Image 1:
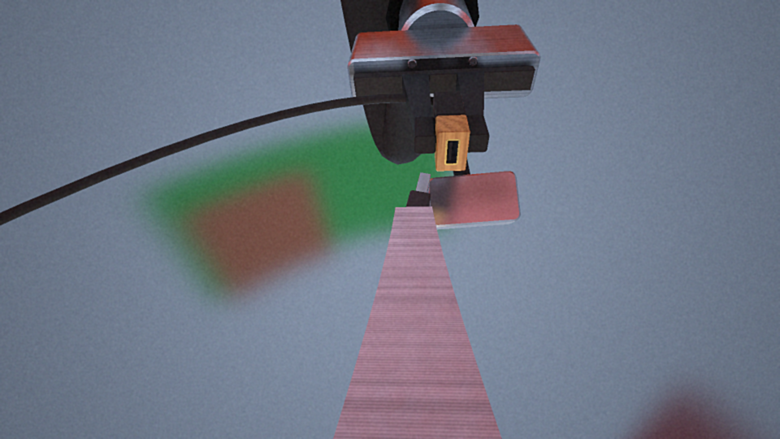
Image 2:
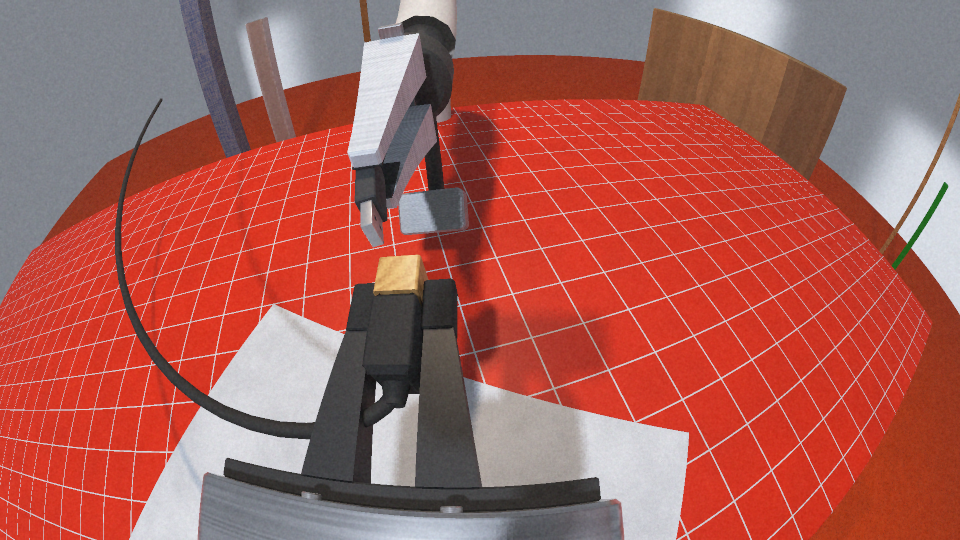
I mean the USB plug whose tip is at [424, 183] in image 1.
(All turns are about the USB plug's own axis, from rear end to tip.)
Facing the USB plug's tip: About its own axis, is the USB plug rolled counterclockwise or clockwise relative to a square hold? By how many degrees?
Counterclockwise, 4.3 degrees

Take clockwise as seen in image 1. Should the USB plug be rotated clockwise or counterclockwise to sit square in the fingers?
Counterclockwise

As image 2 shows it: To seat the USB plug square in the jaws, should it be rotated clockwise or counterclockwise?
Clockwise
